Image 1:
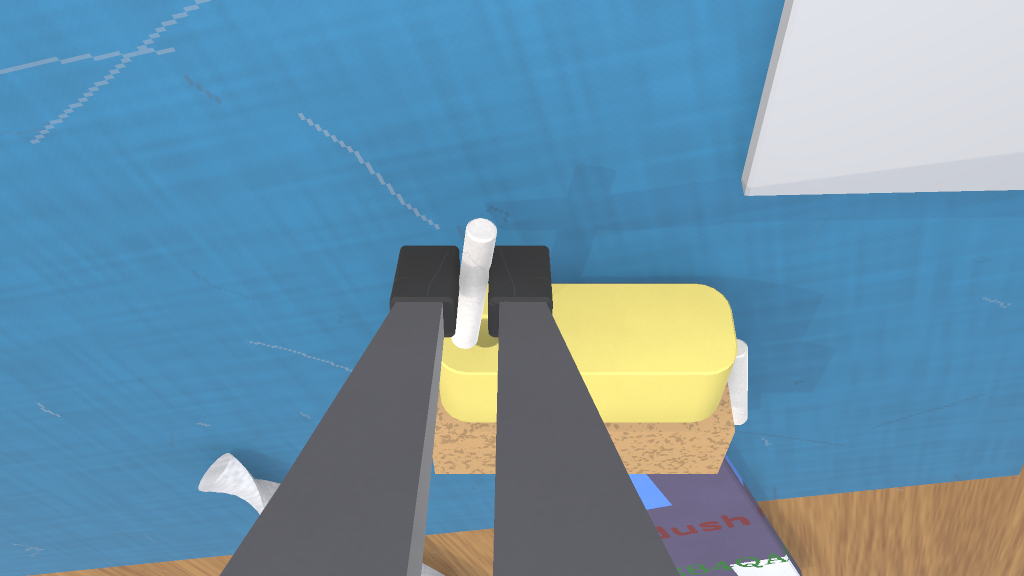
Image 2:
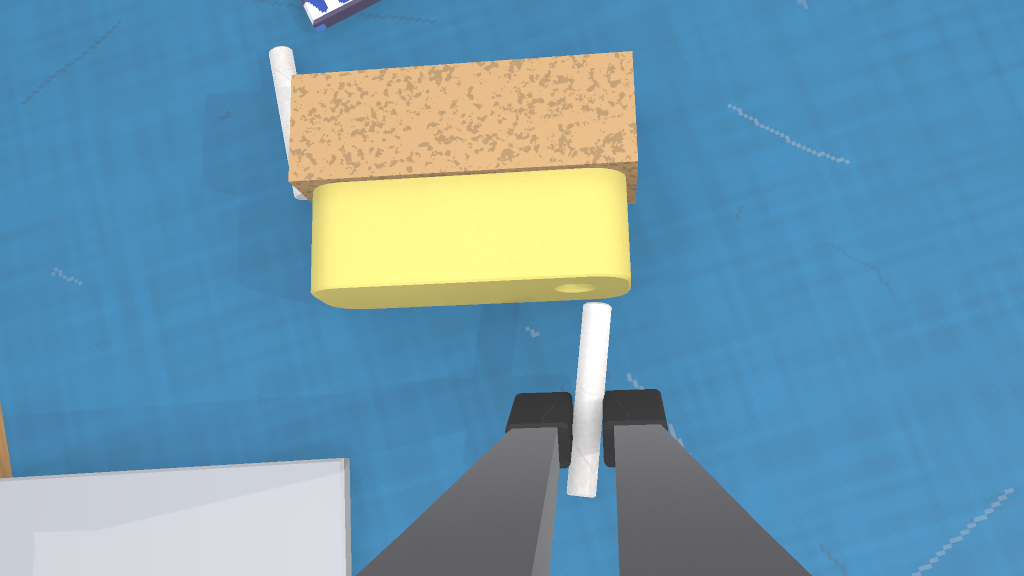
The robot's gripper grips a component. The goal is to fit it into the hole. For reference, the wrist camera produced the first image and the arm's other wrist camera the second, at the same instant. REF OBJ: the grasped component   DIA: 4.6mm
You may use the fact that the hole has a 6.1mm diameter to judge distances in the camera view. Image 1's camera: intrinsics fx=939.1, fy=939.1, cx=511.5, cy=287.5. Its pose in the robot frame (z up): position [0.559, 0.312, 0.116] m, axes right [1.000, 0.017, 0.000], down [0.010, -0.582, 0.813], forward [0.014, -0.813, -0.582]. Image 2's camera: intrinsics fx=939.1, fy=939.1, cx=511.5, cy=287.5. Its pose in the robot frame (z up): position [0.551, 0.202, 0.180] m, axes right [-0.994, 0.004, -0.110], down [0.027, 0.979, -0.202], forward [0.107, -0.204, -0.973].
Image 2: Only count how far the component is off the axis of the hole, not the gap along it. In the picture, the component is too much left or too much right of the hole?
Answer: Too much right
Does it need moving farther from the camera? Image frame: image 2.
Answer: Yes.
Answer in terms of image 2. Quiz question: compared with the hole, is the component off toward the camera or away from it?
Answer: Toward it
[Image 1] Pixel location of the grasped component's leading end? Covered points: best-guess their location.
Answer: [464, 338]
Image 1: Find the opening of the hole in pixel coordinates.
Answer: [485, 330]
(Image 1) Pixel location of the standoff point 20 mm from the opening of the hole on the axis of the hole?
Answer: [482, 263]
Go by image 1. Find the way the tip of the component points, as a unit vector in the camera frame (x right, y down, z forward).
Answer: [-0.12, 0.57, 0.81]
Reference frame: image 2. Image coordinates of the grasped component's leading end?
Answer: [597, 304]
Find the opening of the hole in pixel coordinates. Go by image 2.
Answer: [575, 288]
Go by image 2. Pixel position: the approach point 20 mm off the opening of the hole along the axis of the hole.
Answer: [580, 406]
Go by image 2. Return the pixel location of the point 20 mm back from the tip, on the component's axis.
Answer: [587, 426]
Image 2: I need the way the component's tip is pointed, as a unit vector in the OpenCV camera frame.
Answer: [0.10, -0.97, 0.20]
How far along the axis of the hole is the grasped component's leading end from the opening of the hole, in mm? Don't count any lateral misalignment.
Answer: 3.7 mm
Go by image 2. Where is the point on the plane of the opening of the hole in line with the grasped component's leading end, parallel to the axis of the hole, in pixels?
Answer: [596, 282]
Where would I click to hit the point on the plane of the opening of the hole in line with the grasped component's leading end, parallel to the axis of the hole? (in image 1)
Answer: [465, 349]
